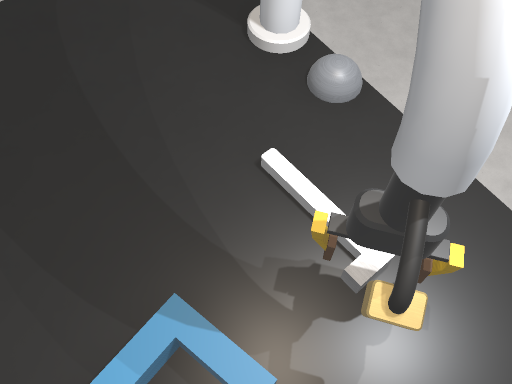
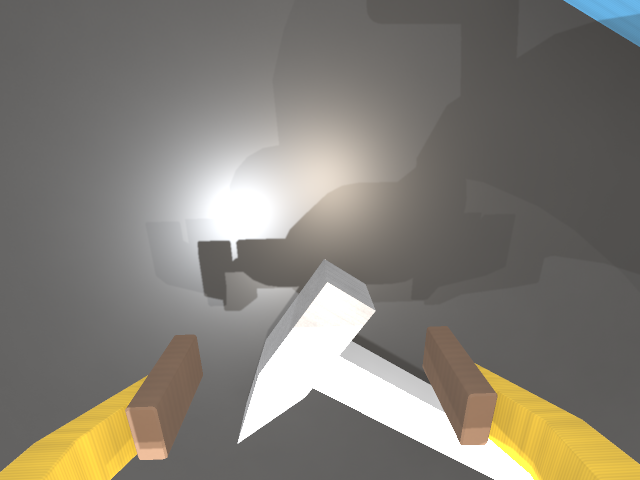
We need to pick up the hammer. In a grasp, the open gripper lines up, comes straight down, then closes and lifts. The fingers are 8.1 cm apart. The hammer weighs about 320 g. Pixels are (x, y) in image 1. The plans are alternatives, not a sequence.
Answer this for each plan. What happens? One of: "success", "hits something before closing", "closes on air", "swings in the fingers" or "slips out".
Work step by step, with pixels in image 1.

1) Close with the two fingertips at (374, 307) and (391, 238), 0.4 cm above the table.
Way in: a finger hits the hammer at (405, 228).
Answer: hits something before closing

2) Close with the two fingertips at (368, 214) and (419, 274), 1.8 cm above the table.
Way in: clear.
The fingers overlap it by 0.5 cm from their tips.
Width at the pads: 2.0 cm
Once gripped, the pads press on it about 15° from head-on.
Weight: about 320 g
Center of mass: (367, 253), 2.8 cm horizontally from the middle of where it's gripped
The pads can hold that.
Answer: success

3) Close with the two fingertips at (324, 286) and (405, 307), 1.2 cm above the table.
Way in: clear.
The fingers overlap it by 1.0 cm from their tips.
They meet a corner or a slope.
That's too steep for friction to hold.
Answer: slips out
